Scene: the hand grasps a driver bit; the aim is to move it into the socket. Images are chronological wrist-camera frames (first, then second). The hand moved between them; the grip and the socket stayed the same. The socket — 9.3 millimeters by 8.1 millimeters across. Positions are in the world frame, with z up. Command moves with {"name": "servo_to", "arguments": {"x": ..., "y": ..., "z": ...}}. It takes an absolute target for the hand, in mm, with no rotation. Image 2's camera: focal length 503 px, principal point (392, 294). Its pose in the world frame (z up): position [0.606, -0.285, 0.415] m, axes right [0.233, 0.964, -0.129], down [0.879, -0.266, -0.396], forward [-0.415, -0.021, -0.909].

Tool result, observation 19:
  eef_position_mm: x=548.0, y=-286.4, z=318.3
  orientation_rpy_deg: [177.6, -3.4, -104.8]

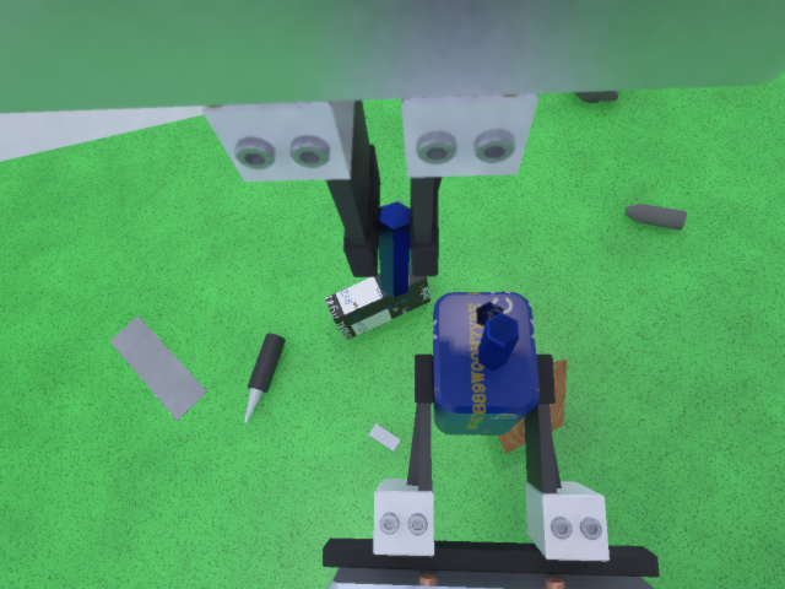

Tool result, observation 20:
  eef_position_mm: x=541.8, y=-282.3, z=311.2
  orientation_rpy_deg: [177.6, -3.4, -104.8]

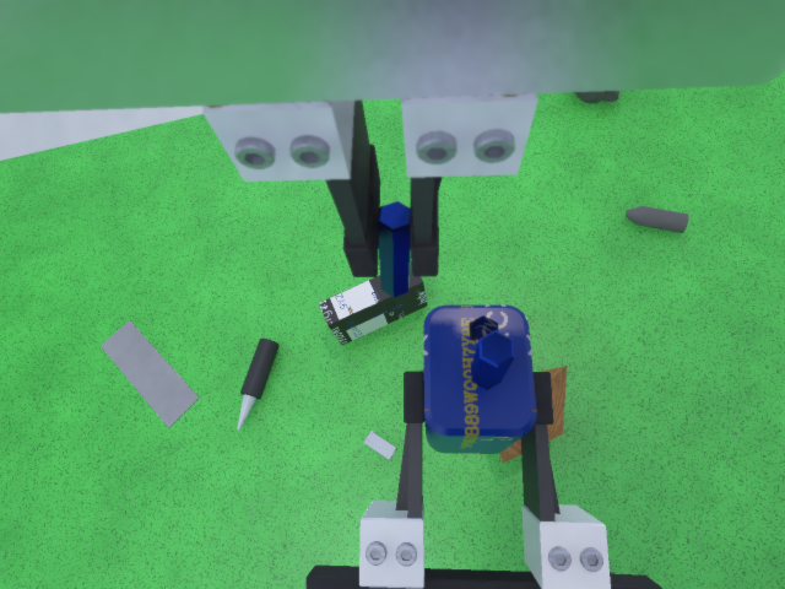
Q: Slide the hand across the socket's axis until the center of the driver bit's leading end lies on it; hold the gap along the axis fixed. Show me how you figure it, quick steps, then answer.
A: Now at x=541.8, y=-282.3, z=311.2
Move by x=19.2, y=20.6, z=-1.6
x: 541.8 + 19.2 = 561.0
y: -282.3 + 20.6 = -261.7
z: 311.2 - 1.6 = 309.6
So: {"name": "servo_to", "arguments": {"x": 561.0, "y": -261.7, "z": 309.6}}
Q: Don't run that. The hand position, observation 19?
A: x=548.0, y=-286.4, z=318.3
